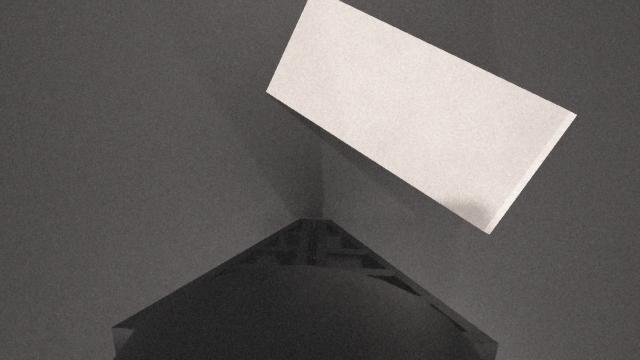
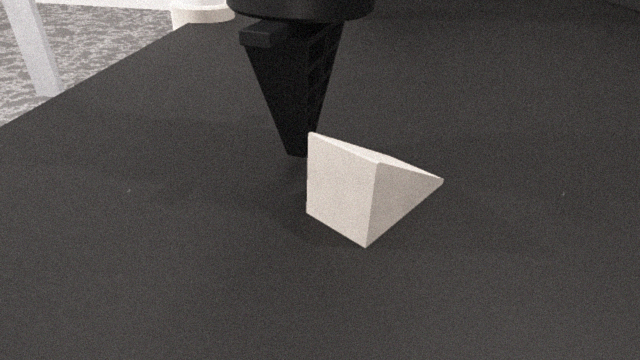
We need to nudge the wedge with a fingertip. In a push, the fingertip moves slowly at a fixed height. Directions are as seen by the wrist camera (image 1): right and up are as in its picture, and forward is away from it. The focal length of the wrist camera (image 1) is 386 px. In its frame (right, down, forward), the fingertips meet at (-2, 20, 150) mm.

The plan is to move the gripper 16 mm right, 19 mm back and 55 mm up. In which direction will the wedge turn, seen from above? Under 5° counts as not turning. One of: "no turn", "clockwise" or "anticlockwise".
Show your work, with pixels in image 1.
The push goes from (314, 232) to (359, 76).
In image 1, it goes mostly up.
The center of mass is at (419, 113). Projected to the push's height, it's at (412, 109).
The push's line passes left of the center of mass.
Pushing up, left of the center of mass, turns it clockwise.
Answer: clockwise
